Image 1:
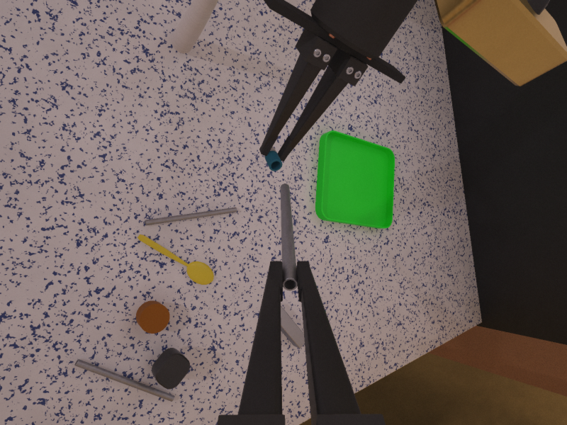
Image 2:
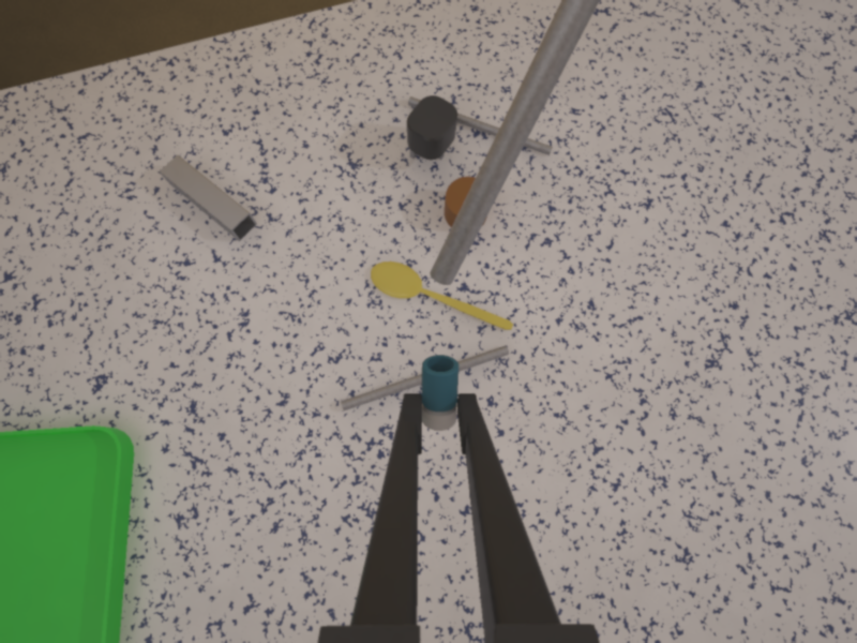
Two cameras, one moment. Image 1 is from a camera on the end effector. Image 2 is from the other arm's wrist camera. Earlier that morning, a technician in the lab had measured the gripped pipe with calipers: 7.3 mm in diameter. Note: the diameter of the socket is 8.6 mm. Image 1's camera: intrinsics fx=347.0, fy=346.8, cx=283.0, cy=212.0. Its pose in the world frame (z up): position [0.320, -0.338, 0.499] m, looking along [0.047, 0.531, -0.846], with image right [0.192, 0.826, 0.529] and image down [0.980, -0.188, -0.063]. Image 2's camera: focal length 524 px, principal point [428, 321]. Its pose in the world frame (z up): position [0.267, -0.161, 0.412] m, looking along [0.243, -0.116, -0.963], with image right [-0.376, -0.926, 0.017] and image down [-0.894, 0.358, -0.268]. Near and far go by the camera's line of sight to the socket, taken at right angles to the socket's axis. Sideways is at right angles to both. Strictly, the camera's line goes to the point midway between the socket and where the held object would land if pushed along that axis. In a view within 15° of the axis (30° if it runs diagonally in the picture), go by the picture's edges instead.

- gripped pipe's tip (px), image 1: [284, 187]
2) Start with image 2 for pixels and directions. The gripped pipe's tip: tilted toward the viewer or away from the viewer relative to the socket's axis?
away
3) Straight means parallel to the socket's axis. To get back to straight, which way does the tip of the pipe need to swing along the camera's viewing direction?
Toward the camera
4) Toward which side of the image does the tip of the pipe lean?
Left
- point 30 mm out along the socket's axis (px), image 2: [442, 278]
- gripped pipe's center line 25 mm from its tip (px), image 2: [478, 203]
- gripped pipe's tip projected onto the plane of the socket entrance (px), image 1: [275, 167]
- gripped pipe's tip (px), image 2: [441, 277]
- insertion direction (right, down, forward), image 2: [-0.01, 0.87, 0.50]
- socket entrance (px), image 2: [440, 364]
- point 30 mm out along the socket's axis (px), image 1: [285, 186]
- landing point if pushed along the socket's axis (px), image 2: [439, 360]
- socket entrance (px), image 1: [275, 165]
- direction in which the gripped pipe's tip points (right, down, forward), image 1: [-0.02, -0.42, 0.91]
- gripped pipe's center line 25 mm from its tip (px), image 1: [285, 200]
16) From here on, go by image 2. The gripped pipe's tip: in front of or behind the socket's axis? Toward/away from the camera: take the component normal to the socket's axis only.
behind
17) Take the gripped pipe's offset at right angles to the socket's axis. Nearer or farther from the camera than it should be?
farther
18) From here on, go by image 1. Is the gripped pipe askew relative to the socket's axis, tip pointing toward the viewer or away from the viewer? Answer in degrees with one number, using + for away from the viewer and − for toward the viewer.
22
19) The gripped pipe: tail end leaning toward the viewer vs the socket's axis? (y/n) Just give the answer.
yes
